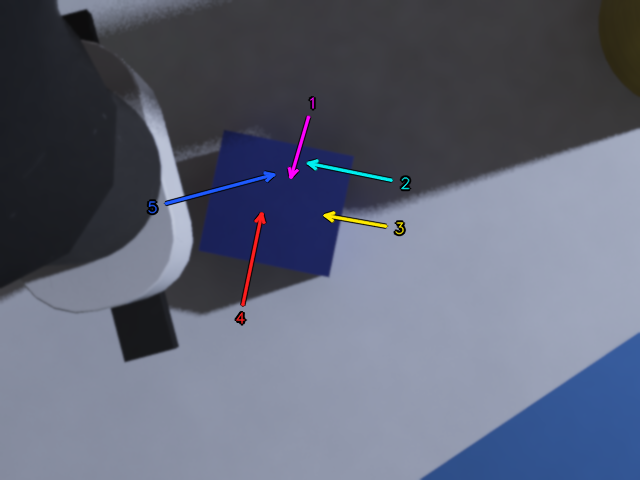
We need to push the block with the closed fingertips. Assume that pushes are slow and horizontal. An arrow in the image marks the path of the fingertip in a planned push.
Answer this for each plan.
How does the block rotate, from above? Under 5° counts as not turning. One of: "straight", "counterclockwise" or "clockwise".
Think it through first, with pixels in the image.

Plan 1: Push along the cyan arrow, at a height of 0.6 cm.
Center of mass: (279, 206)
Path: (391, 180) to (308, 163)
Looking along the push, its line passes 2.5 cm right of the center of mass.
Pushing on the right turns it counterclockwise.
Answer: counterclockwise
